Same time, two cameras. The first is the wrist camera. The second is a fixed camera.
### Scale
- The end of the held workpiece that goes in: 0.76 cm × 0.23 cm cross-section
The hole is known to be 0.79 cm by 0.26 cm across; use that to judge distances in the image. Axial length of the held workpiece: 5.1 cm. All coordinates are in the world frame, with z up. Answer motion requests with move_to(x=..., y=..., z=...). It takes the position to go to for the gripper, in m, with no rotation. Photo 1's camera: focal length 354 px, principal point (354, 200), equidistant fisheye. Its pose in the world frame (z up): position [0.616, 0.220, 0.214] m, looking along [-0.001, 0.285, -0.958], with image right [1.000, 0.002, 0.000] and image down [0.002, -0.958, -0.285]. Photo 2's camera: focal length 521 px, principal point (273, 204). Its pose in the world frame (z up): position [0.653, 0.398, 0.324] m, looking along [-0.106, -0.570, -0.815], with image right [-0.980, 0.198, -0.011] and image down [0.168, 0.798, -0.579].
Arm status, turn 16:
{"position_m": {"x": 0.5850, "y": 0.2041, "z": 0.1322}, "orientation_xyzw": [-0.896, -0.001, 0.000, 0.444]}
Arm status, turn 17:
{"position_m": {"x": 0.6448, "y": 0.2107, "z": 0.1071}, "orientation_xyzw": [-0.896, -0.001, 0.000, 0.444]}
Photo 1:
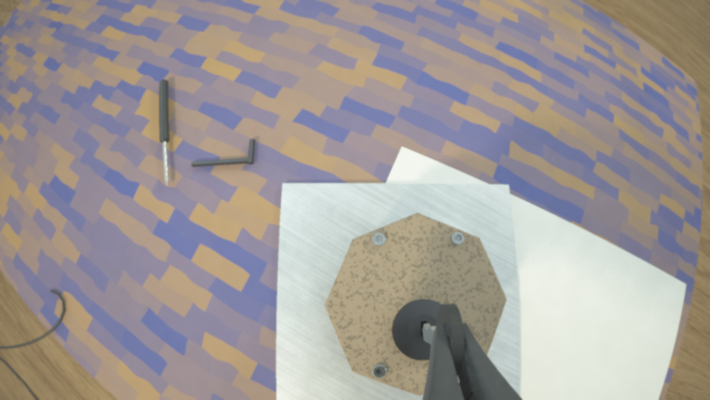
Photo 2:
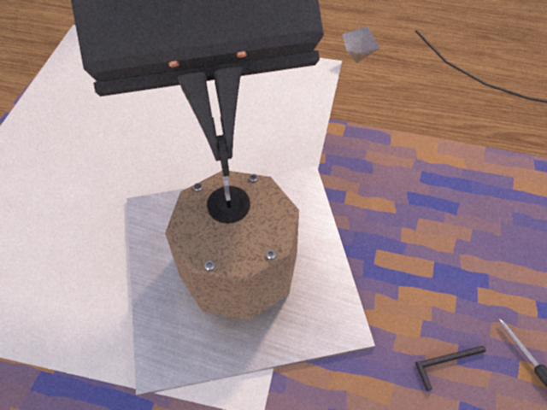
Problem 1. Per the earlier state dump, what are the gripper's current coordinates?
{"x": 0.6448, "y": 0.2107, "z": 0.1071}
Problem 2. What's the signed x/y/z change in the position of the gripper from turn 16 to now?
{"x": 0.0598, "y": 0.0066, "z": -0.0251}
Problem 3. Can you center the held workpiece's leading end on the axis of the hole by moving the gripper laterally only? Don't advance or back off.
move_to(x=0.6449, y=0.2108, z=0.1071)
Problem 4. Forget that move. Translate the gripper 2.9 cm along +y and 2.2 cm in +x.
move_to(x=0.6668, y=0.2397, z=0.1071)
